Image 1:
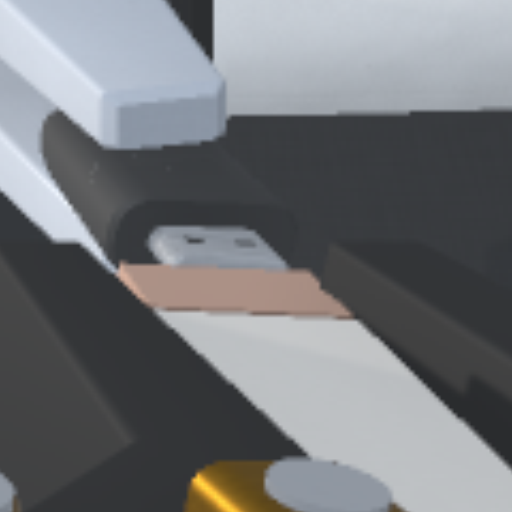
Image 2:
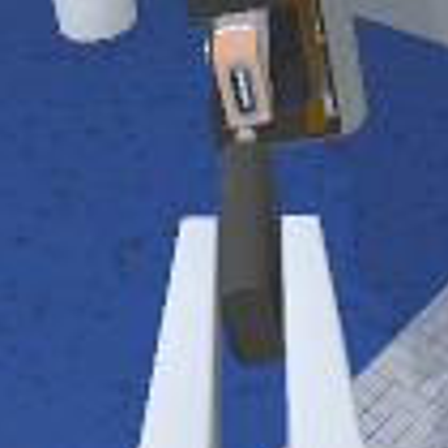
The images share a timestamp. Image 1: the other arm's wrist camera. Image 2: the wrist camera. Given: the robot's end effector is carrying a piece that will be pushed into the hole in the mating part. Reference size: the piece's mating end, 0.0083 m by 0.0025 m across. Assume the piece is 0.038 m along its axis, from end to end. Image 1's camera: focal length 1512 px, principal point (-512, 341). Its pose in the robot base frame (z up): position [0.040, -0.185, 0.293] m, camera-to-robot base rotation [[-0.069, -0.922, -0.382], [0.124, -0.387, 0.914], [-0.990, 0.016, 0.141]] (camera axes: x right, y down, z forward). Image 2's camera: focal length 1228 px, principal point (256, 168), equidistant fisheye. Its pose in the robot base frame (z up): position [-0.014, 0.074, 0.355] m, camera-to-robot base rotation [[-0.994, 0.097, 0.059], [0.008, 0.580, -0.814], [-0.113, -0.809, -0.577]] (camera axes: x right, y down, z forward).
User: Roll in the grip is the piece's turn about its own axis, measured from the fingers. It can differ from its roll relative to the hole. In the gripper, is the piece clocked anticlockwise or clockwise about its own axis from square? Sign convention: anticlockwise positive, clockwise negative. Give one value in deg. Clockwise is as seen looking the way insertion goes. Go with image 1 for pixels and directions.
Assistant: 9
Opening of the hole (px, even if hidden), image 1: (204, 311)
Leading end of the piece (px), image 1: (230, 272)
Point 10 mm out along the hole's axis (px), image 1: (166, 262)
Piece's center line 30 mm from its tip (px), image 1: (130, 160)
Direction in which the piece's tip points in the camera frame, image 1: [-0.14, 0.39, -0.91]
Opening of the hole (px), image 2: (242, 91)
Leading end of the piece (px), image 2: (249, 149)
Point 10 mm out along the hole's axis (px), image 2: (242, 129)
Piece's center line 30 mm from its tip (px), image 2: (251, 287)
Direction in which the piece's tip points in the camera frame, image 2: [-0.01, -0.59, 0.81]
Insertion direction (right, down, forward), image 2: [-0.01, -0.59, 0.81]
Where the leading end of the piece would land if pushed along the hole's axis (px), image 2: (249, 114)
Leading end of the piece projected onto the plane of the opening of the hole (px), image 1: (270, 317)
